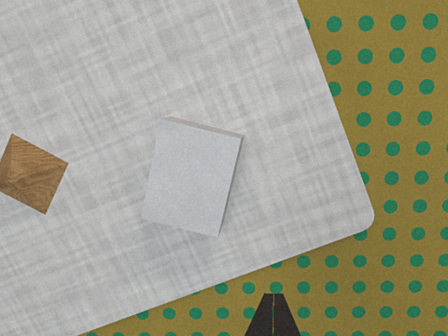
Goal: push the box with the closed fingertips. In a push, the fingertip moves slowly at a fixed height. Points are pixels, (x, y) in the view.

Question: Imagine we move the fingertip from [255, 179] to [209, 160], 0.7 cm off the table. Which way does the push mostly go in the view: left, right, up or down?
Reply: left

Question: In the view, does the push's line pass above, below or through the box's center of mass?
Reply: Above it

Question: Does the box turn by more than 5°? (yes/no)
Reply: yes
